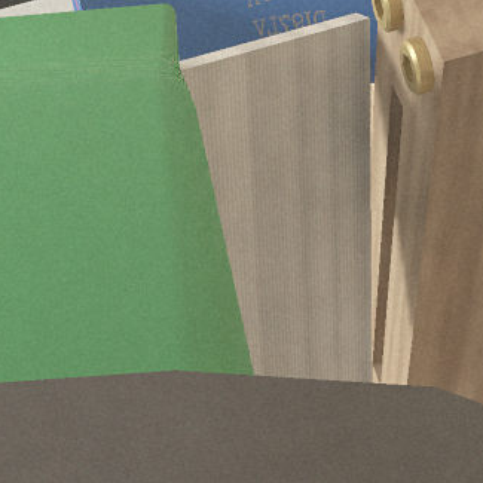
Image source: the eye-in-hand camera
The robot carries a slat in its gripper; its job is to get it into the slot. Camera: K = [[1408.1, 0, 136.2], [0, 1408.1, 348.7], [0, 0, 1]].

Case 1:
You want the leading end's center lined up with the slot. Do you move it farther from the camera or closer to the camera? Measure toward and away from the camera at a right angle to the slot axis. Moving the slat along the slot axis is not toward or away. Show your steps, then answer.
Leading end at (365, 263), slot at (385, 256)
Gap along the axis ≈ 4.8 mm
Pushed straight in, it lands at (400, 253)
Its miss has a component of 15.3 px closer to the camera
Scale that way ≈ 1.64 px/mm
Offset = 15.3 / 1.64 = 9.3 mm
Final answer: farther

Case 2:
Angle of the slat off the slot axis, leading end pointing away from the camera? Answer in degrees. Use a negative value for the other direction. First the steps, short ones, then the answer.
If it were straight, the slat would be seen about 78° from end-on
It's seen about 58° from end-on
Its back end leans 78 - 58 = 20° closer to the camera, so its leading end points farther from the camera
Final answer: 20

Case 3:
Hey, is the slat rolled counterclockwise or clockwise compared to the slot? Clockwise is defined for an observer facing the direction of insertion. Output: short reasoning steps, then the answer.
Across its leading end, its midline runs from (364, 16) to (367, 469)
Matched to the slot, that would run from (447, 77) to (304, 401)
So it's rolled about 27° counterclockwise
Final answer: counterclockwise

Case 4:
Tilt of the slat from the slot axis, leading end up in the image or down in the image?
up

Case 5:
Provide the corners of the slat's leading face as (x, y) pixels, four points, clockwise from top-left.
(357, 13), (371, 18), (373, 473), (361, 464)

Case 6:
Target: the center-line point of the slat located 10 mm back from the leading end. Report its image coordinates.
(303, 285)

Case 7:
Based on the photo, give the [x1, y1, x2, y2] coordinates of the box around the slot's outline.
[372, 83, 403, 385]

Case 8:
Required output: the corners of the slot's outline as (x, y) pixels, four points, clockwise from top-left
(391, 83), (403, 107), (380, 385), (372, 364)

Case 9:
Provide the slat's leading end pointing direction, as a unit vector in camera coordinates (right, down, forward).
[0.87, -0.31, 0.38]

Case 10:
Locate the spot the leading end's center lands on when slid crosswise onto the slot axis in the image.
(352, 265)
